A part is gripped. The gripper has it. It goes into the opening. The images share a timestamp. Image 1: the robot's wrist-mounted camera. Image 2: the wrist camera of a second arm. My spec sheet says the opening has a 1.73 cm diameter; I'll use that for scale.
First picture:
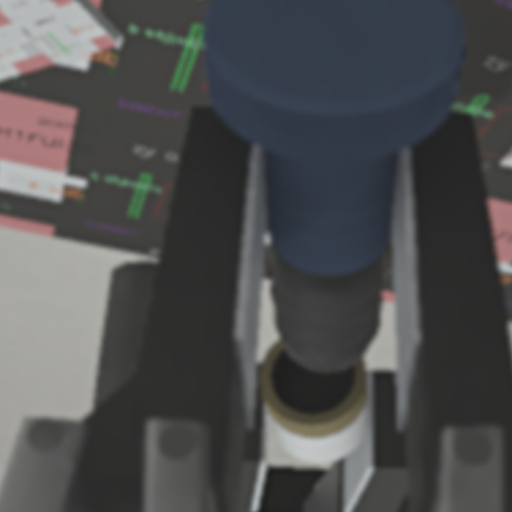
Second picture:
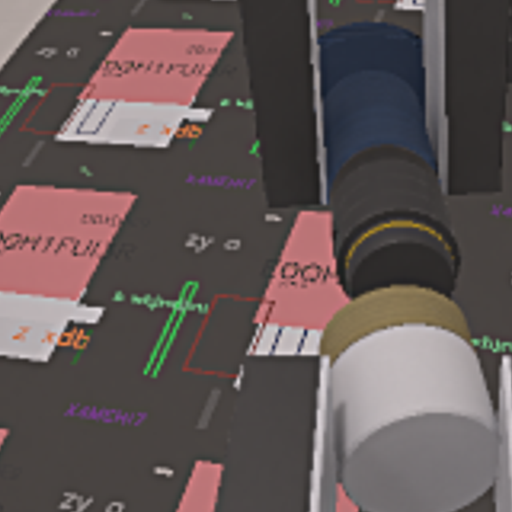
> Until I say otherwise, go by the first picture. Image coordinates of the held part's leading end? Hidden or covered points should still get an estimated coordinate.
(327, 336)
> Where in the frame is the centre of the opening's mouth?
(312, 375)
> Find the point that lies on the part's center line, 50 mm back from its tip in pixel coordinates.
(331, 151)
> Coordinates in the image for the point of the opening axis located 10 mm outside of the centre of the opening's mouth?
(309, 354)
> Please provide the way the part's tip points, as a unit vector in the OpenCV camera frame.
[-0.02, 0.69, 0.72]
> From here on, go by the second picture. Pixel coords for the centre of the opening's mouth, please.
(394, 344)
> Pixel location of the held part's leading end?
(402, 287)
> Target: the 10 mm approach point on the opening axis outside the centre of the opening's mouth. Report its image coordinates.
(383, 300)
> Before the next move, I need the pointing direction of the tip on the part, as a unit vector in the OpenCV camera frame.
[0.11, 0.61, -0.78]
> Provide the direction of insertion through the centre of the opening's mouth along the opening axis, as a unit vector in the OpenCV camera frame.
[0.17, 0.71, -0.68]
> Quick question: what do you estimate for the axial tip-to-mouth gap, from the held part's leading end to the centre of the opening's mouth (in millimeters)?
14.5 mm
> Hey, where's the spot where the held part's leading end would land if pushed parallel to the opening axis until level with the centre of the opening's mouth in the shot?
(419, 350)
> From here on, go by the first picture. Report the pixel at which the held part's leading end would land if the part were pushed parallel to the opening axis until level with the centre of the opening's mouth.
(331, 367)
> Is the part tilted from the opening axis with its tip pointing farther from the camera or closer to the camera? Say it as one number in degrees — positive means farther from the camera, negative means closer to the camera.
-8
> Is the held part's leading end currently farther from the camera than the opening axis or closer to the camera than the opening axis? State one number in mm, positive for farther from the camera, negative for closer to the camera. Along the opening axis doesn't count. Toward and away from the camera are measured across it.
1.2
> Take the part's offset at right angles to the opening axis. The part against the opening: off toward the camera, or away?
away
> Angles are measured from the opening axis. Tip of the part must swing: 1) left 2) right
2
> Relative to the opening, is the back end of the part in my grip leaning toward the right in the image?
Yes
